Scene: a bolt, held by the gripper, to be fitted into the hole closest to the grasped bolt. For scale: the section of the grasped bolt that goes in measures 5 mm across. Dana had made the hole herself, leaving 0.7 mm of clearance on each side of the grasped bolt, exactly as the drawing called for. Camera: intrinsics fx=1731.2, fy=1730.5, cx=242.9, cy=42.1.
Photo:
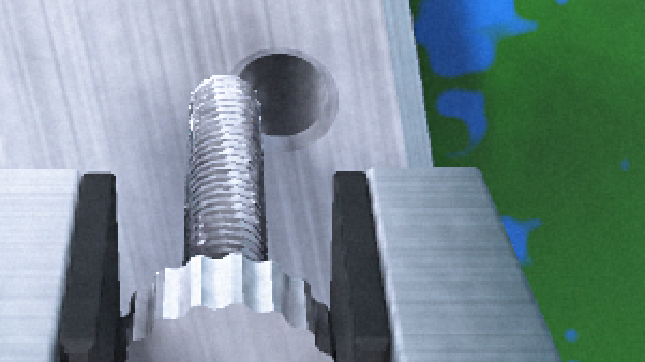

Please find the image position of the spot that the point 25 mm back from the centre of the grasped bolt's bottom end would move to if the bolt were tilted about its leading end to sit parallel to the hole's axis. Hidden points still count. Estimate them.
(206, 316)

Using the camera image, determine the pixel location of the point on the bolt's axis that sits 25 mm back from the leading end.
(225, 317)

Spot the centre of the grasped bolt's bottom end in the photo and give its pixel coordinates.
(224, 104)

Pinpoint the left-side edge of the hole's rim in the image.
(232, 98)

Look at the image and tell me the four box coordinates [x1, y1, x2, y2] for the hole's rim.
[232, 58, 326, 142]

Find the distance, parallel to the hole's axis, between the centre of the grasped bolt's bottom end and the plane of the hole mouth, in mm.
0 mm

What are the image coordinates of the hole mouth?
(279, 100)

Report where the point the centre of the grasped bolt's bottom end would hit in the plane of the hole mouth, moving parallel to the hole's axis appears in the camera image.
(224, 103)
